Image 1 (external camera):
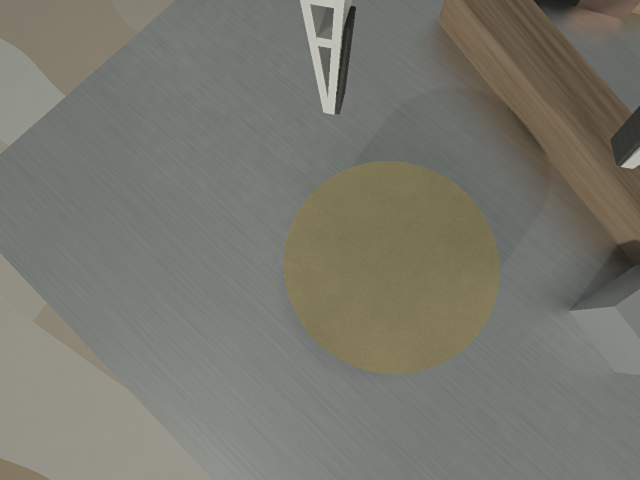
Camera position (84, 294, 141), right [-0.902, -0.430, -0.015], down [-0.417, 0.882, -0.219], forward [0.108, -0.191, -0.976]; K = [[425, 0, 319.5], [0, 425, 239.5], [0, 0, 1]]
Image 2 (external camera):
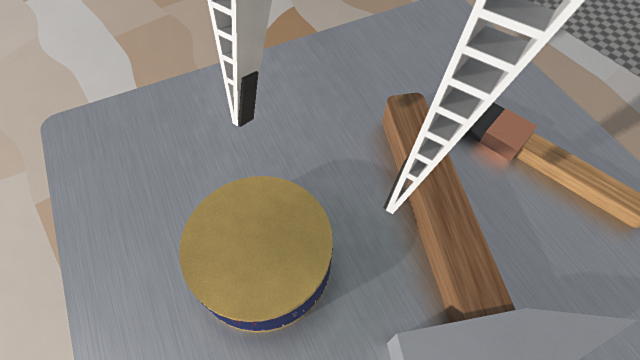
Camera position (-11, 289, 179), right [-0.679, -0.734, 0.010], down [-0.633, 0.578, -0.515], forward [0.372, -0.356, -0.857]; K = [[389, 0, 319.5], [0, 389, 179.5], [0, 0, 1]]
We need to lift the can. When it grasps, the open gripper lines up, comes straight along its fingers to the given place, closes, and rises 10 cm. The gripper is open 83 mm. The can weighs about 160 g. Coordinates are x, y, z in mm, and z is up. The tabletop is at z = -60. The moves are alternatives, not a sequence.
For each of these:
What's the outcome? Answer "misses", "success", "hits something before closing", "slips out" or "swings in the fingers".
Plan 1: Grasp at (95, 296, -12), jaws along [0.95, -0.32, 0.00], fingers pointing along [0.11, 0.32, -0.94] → misses
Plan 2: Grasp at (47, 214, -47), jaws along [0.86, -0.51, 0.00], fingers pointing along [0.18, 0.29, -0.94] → misses
